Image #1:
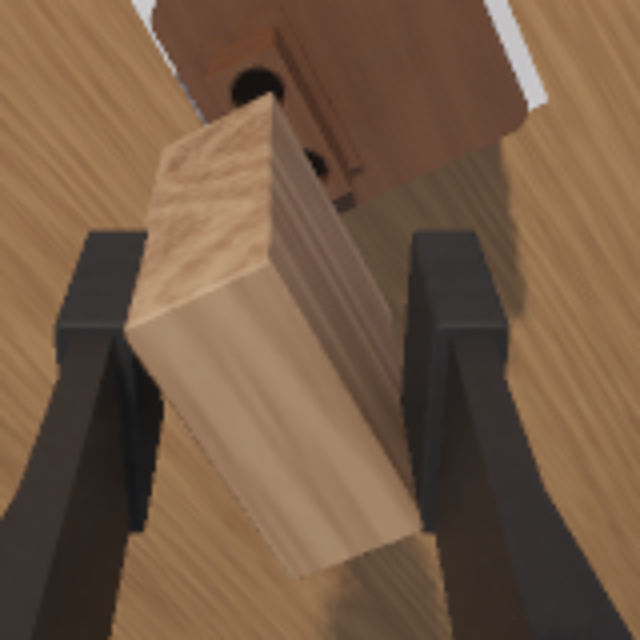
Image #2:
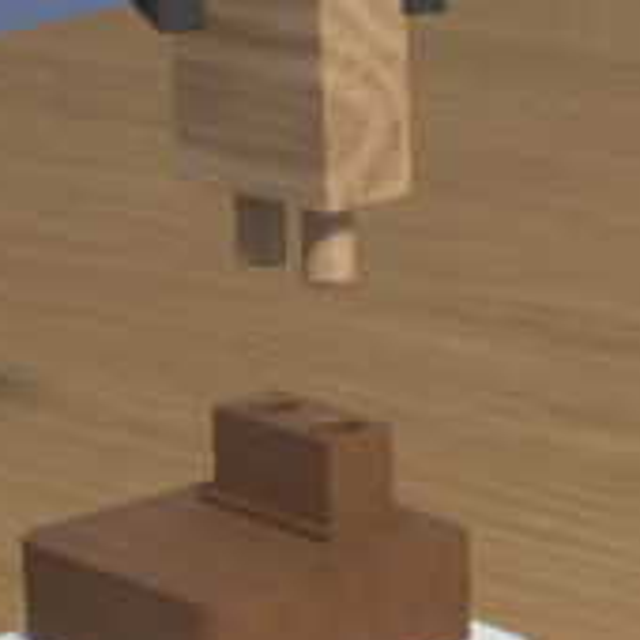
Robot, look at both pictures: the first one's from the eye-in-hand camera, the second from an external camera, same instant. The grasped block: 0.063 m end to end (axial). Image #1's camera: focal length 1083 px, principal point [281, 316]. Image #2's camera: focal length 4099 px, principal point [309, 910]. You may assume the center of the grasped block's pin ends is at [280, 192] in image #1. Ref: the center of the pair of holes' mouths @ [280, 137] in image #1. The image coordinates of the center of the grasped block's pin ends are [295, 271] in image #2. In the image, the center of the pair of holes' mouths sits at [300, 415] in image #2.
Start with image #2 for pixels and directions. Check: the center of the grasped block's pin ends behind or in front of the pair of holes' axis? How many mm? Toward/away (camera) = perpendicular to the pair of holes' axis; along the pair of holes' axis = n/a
Behind, 0.2 mm

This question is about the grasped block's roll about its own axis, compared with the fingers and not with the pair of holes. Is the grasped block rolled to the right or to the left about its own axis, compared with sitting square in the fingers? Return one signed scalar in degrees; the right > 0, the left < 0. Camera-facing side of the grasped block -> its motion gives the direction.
+27.7

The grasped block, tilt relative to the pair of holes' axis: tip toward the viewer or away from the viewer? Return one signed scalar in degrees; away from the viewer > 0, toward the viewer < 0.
0.0
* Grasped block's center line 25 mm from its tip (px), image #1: [281, 267]
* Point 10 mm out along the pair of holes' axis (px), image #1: [280, 159]
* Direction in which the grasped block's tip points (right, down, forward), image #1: [0.00, -0.50, 0.87]
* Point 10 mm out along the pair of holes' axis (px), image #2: [298, 353]
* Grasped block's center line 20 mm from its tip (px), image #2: [290, 144]
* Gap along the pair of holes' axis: 23.3 mm
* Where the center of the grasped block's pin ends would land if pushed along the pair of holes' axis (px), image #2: [300, 414]
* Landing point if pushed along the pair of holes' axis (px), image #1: [281, 138]
